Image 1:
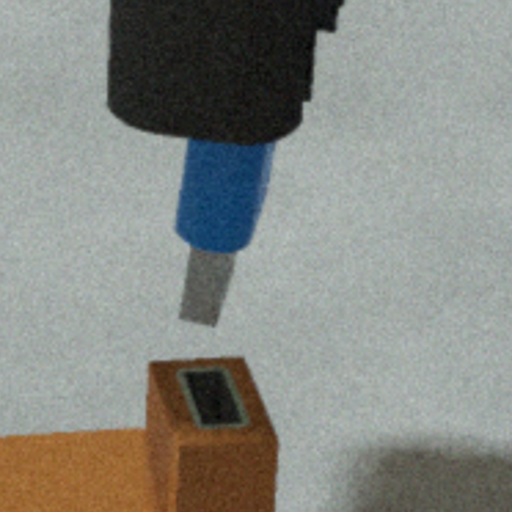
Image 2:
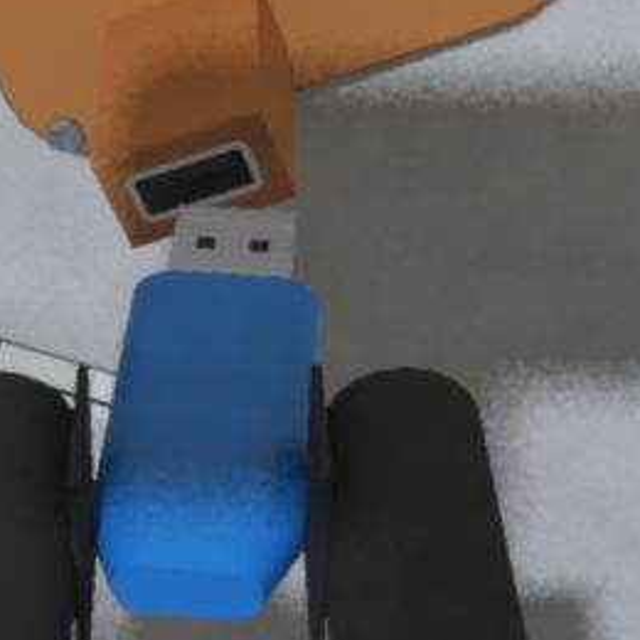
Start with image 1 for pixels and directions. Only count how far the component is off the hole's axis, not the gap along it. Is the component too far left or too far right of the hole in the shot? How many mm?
Left, 1 mm

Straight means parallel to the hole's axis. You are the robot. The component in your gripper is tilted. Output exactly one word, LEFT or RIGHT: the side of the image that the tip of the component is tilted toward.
LEFT

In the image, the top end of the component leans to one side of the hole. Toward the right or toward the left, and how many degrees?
Toward the right, 6°

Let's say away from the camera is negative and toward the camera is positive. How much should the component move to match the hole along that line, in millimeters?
+5 mm

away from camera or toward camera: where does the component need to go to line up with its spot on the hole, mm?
toward camera, 5 mm

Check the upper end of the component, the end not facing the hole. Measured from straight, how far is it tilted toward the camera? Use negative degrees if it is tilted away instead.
6°

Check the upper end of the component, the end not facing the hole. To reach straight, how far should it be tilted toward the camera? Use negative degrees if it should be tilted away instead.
-6°

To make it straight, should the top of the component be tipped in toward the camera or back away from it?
It should be tipped 6 degrees back away from the camera.

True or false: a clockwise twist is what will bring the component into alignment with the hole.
False

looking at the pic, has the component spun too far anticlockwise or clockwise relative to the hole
clockwise

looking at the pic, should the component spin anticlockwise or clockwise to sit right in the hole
anticlockwise
